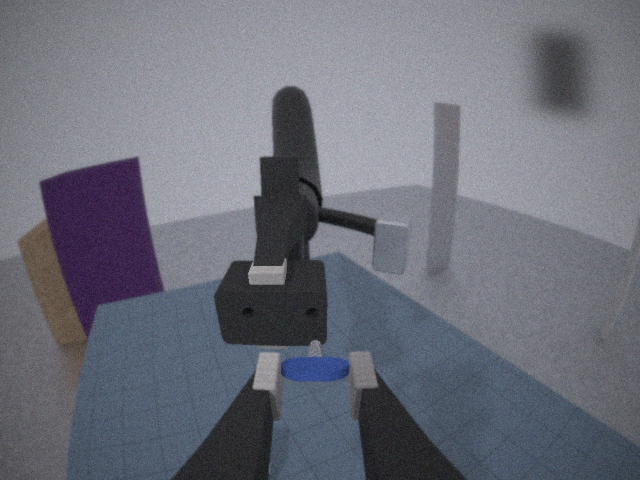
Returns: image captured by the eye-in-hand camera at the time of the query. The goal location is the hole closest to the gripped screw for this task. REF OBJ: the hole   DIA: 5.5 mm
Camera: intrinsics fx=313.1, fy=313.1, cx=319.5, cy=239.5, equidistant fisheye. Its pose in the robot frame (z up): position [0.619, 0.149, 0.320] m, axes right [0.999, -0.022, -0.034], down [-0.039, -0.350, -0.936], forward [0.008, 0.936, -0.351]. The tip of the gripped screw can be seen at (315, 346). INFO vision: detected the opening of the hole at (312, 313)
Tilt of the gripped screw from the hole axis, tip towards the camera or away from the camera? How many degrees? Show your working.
Tip at (315, 346)
30 mm back along its center line: (314, 374)
If it were straight, that would be at (316, 407)
The difference has a component of 26.5 px towards the camera
At about 2.16 px/mm, that's 26.5 / 2.16 = 12.3 mm
Its rear end leans asin(12.3 / 30) = 24° that way, so its tip points away from the camera
Answer: away, 24°
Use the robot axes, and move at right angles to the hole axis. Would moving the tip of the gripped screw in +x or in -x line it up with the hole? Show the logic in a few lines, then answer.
Move right ≈ -1.3 mm, along [1.00, 0.00, -0.04]
Move away from the camera ≈ -2.9 mm, along [-0.04, 0.01, -1.00]
x: -1.3 × 1.0 + -2.9 × -0.04 = -1.2 mm
Answer: -x
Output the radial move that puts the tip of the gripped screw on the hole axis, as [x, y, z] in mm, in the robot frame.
[-1.2, 0.0, 2.9]
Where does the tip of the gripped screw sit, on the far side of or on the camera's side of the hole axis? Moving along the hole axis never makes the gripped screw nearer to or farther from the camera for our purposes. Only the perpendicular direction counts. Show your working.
Tip at (315, 346), hole at (312, 313)
Gap along the axis ≈ 18.4 mm
Pushed straight in, it lands at (315, 318)
Its miss has a component of 5.5 px away from the camera
Scale that way ≈ 1.91 px/mm
Offset = 5.5 / 1.91 = 2.9 mm
Answer: far side
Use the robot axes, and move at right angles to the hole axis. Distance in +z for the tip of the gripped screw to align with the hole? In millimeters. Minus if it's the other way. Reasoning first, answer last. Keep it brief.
Move right ≈ -1.3 mm, along [1.00, 0.00, -0.04]
Move away from the camera ≈ -2.9 mm, along [-0.04, 0.01, -1.00]
z: -1.3 × -0.04 + -2.9 × -1.0 = 3.0 mm
Answer: 3.0
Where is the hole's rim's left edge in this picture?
(305, 313)
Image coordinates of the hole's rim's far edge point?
(312, 318)
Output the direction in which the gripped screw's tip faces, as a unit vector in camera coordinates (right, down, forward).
[-0.01, 0.06, 1.00]
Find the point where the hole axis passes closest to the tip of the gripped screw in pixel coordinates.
(312, 340)
